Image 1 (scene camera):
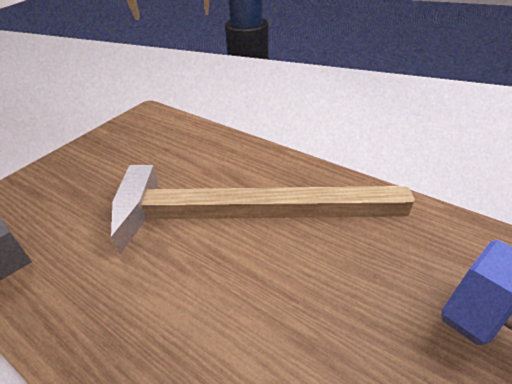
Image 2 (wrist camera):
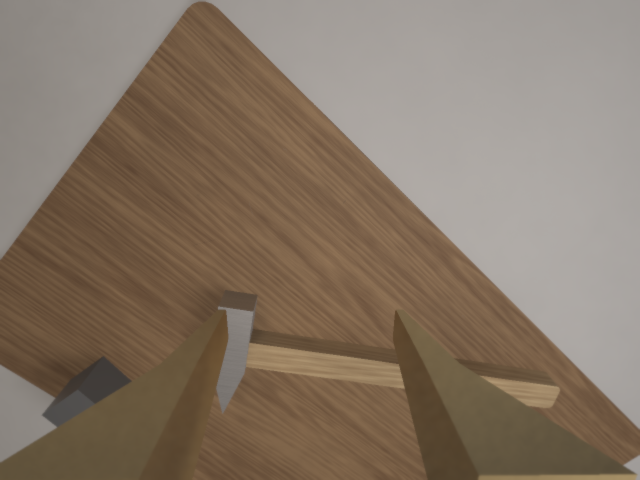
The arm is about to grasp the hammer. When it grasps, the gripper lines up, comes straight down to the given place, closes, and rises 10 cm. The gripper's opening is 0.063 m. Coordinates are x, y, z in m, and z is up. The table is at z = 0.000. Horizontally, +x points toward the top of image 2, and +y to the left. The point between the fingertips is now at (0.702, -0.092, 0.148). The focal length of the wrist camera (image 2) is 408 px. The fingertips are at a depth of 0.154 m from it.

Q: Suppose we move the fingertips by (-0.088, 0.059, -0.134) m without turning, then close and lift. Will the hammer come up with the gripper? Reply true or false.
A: true

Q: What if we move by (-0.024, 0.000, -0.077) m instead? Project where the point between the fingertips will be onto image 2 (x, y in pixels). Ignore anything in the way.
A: (311, 286)

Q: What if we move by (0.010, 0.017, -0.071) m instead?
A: (278, 233)

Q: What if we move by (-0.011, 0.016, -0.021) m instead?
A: (275, 320)

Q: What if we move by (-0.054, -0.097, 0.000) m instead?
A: (537, 429)

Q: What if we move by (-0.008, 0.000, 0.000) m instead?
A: (311, 341)

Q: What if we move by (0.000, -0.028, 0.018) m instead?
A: (392, 351)

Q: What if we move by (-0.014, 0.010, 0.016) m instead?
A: (284, 382)

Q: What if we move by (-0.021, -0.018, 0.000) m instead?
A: (357, 369)
